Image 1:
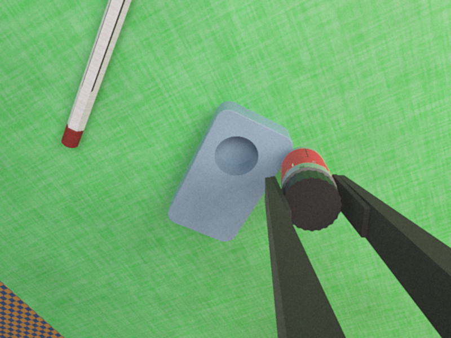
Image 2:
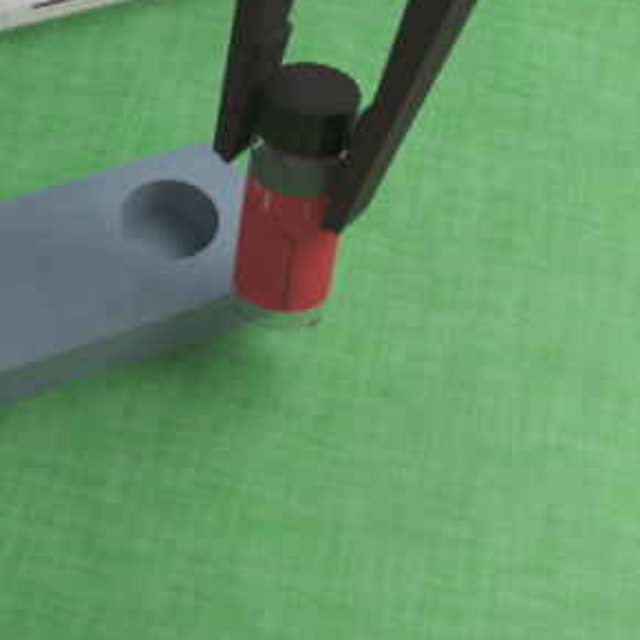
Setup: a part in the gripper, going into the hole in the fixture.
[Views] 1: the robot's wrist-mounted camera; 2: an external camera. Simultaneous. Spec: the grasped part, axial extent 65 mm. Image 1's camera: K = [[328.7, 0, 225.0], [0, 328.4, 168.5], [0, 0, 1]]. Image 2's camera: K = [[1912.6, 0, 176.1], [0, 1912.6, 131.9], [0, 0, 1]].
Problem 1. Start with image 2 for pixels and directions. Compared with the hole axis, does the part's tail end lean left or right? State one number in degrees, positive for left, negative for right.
-1

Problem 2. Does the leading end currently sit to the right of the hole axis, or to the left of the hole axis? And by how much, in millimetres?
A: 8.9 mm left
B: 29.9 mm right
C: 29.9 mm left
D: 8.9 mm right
B

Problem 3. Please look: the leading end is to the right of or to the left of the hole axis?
right

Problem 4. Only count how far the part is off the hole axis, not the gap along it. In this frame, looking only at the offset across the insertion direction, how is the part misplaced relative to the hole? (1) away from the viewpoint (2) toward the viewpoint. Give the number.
2

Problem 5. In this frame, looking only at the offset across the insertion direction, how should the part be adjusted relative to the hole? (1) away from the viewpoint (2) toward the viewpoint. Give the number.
1

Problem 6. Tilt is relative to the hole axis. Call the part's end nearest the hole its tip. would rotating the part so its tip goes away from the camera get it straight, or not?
yes

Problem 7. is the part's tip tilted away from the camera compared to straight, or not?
no

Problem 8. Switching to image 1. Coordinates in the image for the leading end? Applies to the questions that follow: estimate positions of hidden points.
(302, 165)

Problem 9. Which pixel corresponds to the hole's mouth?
(236, 156)

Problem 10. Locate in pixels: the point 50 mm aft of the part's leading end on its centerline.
(308, 193)

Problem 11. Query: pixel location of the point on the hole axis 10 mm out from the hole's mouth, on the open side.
(236, 164)

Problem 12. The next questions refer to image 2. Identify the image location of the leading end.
(277, 305)

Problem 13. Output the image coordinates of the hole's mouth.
(169, 219)

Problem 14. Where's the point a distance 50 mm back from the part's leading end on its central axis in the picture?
(303, 142)

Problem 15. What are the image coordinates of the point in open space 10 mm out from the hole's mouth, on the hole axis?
(171, 195)

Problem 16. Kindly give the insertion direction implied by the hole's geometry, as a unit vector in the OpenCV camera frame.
[-0.05, 0.64, 0.77]

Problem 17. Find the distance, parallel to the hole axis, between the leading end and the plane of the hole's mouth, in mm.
3.0 mm

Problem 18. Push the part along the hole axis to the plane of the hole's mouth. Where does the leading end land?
(276, 312)

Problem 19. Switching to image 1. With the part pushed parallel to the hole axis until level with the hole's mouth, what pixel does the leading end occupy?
(301, 163)
